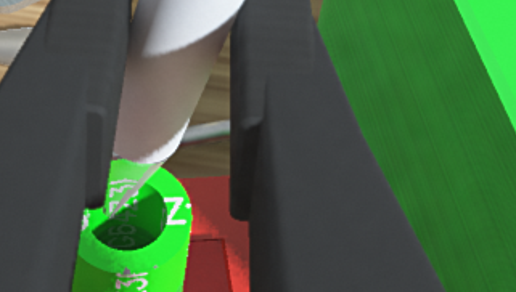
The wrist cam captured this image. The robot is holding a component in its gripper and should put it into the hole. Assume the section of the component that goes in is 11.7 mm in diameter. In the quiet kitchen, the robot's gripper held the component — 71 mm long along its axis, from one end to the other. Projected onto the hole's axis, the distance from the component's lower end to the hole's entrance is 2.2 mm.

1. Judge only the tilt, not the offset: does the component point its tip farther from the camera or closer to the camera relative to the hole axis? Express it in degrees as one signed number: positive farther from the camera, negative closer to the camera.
7
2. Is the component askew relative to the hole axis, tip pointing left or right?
Left
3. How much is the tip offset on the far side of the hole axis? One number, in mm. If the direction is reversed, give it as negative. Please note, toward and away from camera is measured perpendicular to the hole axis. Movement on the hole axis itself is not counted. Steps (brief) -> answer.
Tip at (109, 209), hole at (127, 213)
Gap along the axis ≈ 2.2 mm
Pushed straight in, it lands at (108, 217)
Its miss has a component of 3.8 px closer to the camera
Scale that way ≈ 5.37 px/mm
Offset = 3.8 / 5.37 = 0.7 mm
=> -0.7
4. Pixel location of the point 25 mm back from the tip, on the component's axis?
(137, 135)
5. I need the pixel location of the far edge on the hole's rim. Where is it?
(128, 178)
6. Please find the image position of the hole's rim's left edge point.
(86, 212)
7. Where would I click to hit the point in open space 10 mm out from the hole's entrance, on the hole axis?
(129, 179)
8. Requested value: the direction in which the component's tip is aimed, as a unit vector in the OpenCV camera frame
[-0.22, 0.65, 0.72]
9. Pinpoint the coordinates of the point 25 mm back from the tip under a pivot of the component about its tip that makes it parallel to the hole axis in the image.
(112, 116)
